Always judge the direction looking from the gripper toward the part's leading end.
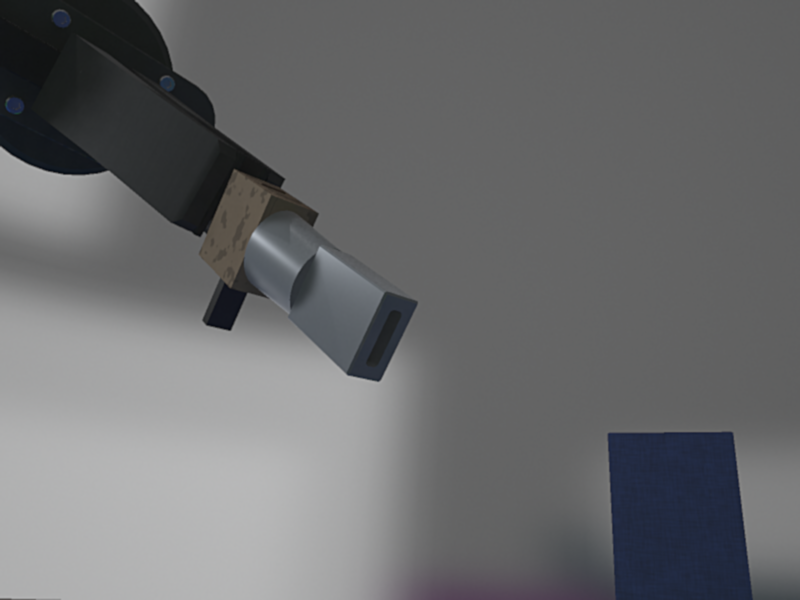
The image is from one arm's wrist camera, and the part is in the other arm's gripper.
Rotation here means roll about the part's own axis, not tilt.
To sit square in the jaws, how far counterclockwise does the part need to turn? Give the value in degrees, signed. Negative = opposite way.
7.1
